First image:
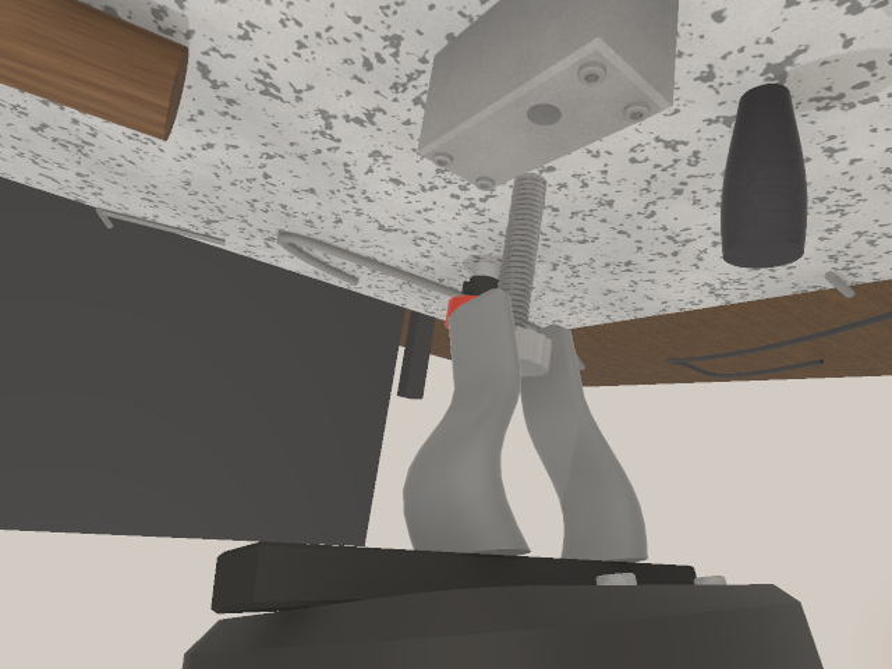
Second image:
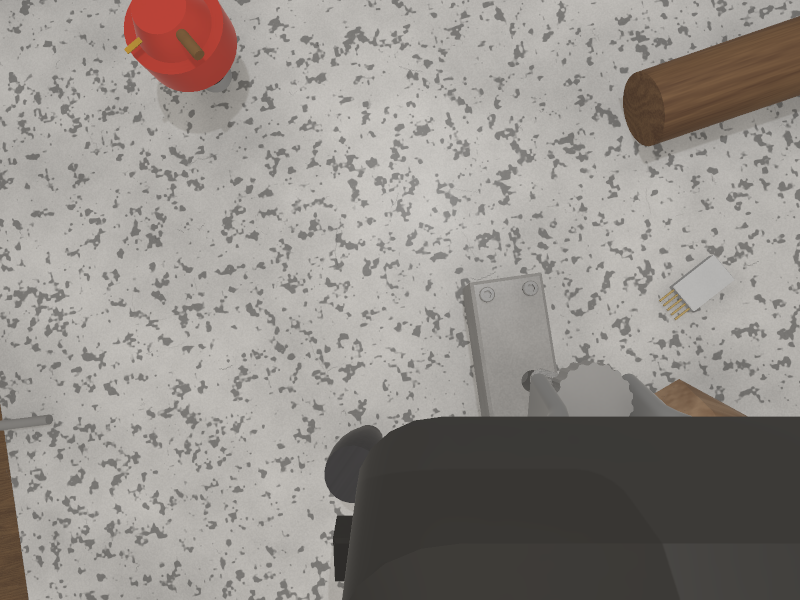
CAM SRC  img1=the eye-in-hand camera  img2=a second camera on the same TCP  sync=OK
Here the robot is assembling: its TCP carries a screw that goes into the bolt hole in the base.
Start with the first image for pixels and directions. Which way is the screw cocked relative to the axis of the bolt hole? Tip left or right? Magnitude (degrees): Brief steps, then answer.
Tip at (530, 181)
30 mm back along its center line: (513, 300)
If it were straight, that would be at (515, 302)
The difference has a component of 3.0 px left
At about 4.53 px/mm, that's 3.0 / 4.53 = 0.7 mm
Its rear end leans asin(0.7 / 30) = 1° that way, so its tip points right
Final answer: right, 1 degree
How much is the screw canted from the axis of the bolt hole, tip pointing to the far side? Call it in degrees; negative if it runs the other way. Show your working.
If it were straight, the screw would be seen about 60° from end-on
It's seen about 58° from end-on
Its rear end leans 60 - 58 = 2° to the near side, so its tip points to the far side
Final answer: 2
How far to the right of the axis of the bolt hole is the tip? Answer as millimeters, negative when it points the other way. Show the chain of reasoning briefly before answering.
Tip at (530, 181), bolt hole at (543, 114)
Gap along the axis ≈ 16.6 mm
Pushed straight in, it lands at (538, 120)
Its miss has a component of 5.1 px left
Scale that way ≈ 4.19 px/mm
Offset = 5.1 / 4.19 = 1.2 mm
Final answer: -1.2
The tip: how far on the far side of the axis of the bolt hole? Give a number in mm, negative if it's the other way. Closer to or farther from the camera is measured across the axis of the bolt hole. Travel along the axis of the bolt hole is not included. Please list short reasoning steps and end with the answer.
The first image: tip at (530, 181), bolt hole at (543, 114)
The second image: tip at (541, 380), bolt hole at (532, 381)
Let g be the gap along the axis, d the offset away from the first image's camera, and s the offset to the right in the first image
s ≈ -1.2 mm
In the first image it looks 14.6 mm out along the axis: 0.81 g + 0.59 d = 14.6
In the second image it looks 2.2 mm out along the axis: 0.24 g - 0.95 d - 0.2 s = 2.2
Solving: g = 16.5 mm, d = 2.1 mm
Final answer: 2.1
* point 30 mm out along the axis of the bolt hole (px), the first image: (530, 230)
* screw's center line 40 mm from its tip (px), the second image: (586, 398)
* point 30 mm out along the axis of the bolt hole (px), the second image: (555, 392)
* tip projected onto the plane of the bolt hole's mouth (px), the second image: (530, 375)
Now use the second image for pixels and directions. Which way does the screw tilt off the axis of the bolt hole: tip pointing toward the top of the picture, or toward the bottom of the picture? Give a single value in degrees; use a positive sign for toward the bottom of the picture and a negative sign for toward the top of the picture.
0
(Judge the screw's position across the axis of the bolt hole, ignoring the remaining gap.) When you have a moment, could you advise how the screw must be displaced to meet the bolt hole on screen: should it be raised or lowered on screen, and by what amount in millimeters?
Lowered, 2.3 mm
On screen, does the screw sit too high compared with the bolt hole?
Yes
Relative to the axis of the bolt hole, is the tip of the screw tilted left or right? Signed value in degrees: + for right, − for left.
-3
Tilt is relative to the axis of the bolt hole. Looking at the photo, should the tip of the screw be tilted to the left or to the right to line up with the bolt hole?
To the right.
